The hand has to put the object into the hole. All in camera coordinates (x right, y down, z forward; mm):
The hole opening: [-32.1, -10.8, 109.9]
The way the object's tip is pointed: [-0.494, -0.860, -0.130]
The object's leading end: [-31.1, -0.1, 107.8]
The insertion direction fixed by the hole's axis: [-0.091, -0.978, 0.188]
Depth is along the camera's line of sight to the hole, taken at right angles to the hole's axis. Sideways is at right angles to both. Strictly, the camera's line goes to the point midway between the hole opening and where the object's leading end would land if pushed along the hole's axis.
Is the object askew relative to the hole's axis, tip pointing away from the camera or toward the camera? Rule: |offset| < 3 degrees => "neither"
Toward

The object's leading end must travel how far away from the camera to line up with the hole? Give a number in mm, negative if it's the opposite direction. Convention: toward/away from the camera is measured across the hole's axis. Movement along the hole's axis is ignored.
0.0

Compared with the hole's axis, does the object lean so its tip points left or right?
Left
